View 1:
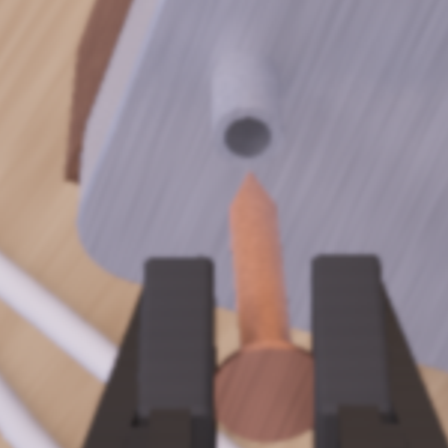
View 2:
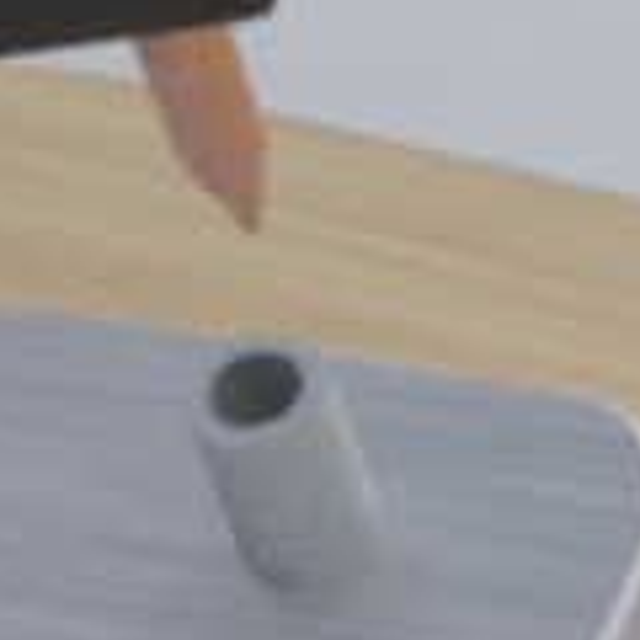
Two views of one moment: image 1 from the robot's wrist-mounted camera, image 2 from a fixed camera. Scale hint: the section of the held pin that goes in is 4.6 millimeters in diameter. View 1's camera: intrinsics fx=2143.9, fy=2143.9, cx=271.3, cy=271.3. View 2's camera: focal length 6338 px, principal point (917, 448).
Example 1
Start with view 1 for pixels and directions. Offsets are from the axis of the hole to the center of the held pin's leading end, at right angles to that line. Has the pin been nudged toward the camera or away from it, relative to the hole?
Toward it

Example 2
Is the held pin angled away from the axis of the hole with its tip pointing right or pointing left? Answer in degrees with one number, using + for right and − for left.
-2

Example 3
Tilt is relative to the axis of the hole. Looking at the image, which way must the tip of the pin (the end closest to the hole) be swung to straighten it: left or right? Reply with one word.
right

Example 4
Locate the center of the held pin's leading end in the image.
(249, 174)

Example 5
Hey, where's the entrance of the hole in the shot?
(247, 137)

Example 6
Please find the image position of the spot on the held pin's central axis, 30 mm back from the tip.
(267, 357)

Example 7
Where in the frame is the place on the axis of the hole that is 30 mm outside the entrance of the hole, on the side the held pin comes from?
(252, 311)

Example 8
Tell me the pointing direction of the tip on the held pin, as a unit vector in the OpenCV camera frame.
[-0.06, -0.56, 0.83]

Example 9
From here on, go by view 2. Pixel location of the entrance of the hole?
(254, 389)

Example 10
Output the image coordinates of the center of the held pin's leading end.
(253, 229)

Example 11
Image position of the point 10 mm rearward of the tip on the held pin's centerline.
(203, 95)

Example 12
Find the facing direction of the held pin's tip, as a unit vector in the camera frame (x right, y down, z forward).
[0.15, 0.60, 0.78]

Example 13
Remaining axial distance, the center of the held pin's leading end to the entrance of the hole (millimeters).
12 mm

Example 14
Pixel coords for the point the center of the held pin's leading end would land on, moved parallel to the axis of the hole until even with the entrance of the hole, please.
(312, 382)

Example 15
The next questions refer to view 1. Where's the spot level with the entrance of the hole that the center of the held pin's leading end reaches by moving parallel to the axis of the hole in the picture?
(248, 112)

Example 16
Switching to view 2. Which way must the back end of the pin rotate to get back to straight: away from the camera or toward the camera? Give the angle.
Away from the camera, 2°

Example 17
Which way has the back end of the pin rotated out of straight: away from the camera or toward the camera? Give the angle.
Toward the camera, 2°
